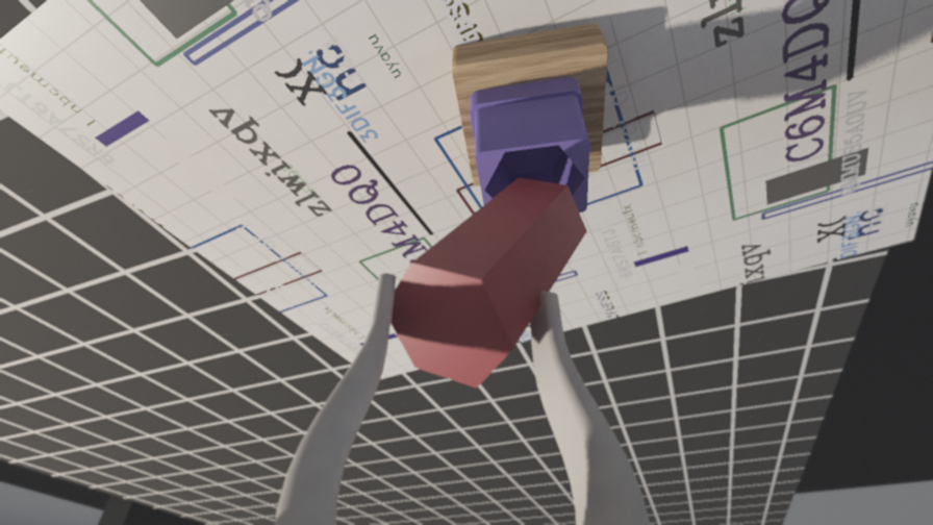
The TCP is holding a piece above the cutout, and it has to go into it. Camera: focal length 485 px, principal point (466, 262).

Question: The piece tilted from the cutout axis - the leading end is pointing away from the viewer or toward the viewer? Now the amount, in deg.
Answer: 27° away
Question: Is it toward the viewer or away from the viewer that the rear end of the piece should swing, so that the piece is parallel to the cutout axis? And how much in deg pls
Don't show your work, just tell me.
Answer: 27° away
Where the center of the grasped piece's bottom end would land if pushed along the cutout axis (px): (535, 198)
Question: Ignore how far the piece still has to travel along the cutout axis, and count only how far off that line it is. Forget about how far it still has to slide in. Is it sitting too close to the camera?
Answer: No
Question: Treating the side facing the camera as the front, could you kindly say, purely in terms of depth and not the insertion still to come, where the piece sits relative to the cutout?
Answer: Behind it
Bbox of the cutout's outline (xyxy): [486, 145, 582, 217]
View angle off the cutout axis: 40°
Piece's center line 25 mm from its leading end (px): (518, 244)
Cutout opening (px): (534, 184)
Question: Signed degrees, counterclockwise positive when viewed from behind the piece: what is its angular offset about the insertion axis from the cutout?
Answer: -5
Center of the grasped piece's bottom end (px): (538, 222)
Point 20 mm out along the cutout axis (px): (538, 217)
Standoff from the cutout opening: 14.9 mm
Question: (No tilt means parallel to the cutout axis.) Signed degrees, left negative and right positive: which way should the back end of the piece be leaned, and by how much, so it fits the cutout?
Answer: +20°
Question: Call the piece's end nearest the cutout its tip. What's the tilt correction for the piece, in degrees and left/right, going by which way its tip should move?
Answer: 20° left
